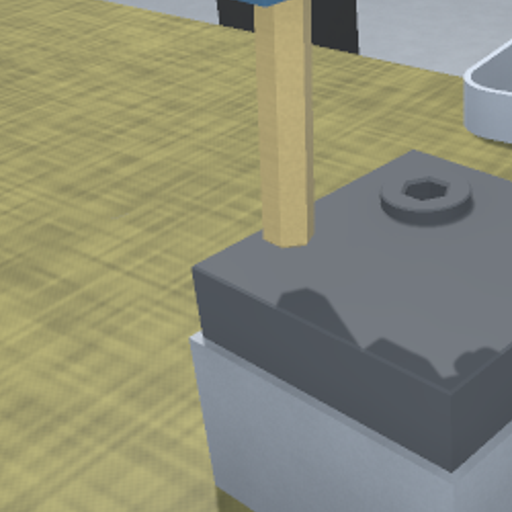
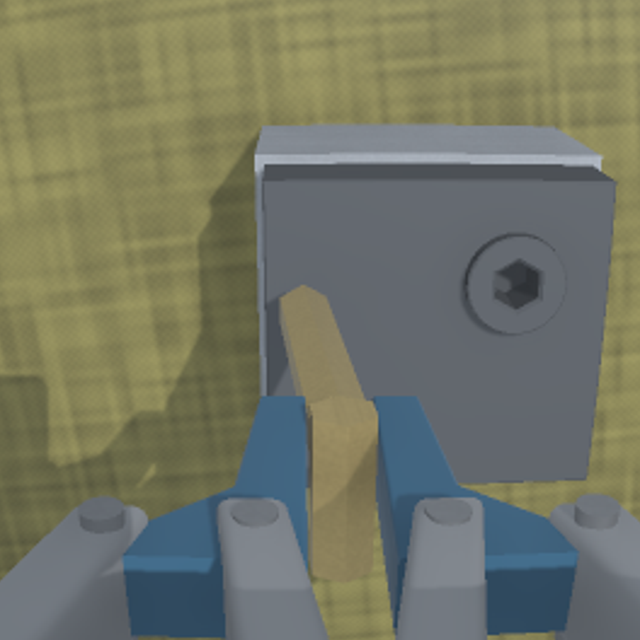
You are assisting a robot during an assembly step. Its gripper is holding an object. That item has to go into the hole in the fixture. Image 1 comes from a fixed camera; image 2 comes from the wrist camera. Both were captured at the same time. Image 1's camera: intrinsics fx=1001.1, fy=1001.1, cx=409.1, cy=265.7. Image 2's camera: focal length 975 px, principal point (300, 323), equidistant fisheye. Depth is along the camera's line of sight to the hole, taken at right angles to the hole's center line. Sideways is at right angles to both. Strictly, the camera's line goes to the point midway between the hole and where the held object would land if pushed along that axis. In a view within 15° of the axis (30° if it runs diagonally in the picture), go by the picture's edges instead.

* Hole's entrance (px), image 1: (425, 188)
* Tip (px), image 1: (289, 238)
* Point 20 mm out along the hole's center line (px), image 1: (423, 94)
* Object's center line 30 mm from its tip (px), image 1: (284, 68)
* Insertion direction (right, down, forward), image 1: [0.03, 0.85, 0.52]
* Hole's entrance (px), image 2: (518, 287)
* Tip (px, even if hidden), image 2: (302, 308)
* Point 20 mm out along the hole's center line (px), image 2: (543, 325)
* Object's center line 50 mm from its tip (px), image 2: (341, 439)
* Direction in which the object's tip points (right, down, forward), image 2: [-0.09, -0.34, 0.94]
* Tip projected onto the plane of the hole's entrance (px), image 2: (302, 296)
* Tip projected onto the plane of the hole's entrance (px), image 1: (292, 270)
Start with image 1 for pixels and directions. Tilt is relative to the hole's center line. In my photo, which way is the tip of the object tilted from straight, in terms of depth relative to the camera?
Toward the camera
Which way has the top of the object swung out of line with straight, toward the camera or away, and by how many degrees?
Away from the camera, 4°
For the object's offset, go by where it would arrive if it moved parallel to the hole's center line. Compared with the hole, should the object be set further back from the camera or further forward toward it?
Further back
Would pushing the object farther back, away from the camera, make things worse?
No
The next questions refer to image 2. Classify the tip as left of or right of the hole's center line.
Left
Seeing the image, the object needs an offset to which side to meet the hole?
The right
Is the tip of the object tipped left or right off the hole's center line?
Left
